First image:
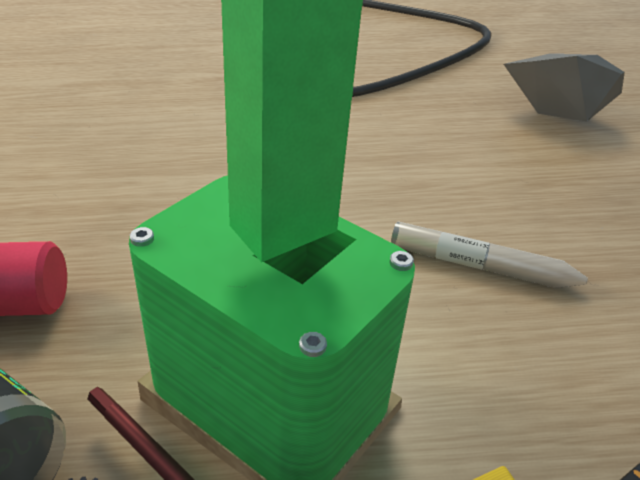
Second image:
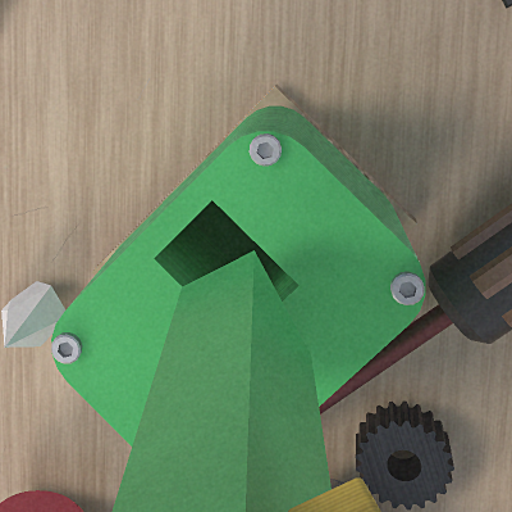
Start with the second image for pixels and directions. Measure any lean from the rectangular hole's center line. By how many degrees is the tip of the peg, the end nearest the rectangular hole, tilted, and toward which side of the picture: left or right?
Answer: 2° to the left
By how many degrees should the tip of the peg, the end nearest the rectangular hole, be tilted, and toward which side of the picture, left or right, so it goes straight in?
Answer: 2° to the right
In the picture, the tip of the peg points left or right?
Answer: left
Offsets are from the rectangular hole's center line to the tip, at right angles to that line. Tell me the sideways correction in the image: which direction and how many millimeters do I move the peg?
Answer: Left, 6 mm
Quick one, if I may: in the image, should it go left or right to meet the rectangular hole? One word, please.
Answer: left
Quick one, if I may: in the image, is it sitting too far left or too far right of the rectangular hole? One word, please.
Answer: right
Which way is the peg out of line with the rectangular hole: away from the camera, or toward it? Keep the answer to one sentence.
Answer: It is out of line away from the camera.
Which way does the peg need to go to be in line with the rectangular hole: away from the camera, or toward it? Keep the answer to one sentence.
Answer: It needs to go toward the camera.
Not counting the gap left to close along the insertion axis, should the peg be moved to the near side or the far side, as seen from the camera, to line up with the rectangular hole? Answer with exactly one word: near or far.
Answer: near
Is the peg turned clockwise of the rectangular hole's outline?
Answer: Yes.
